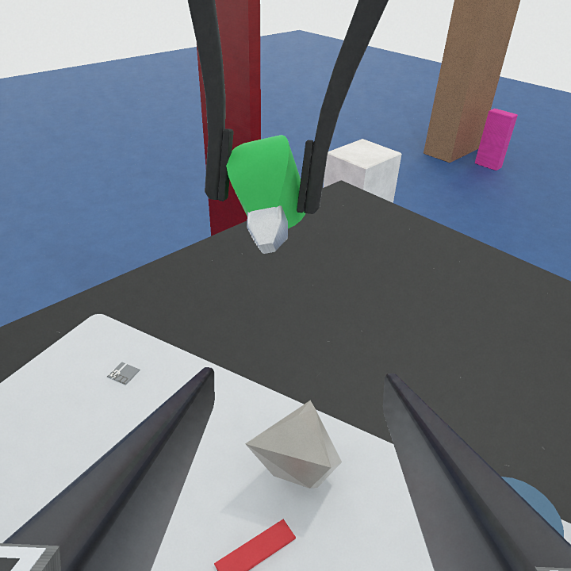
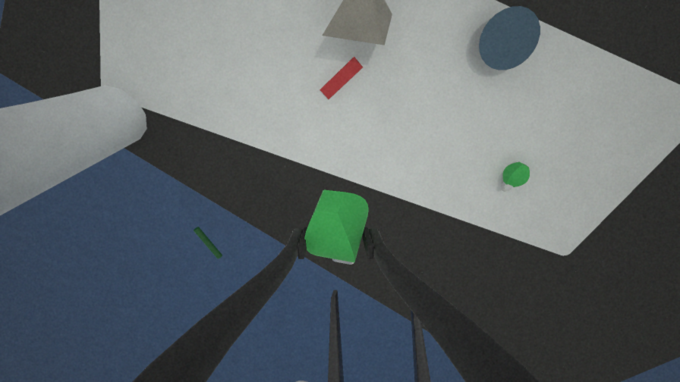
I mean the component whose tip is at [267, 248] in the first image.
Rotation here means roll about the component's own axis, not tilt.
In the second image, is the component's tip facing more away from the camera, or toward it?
Away
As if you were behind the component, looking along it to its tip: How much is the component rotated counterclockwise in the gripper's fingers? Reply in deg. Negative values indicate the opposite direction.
-17
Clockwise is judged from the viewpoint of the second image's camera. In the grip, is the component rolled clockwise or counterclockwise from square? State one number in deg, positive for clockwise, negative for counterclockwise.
17
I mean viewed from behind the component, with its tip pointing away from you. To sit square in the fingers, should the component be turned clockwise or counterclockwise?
Counterclockwise
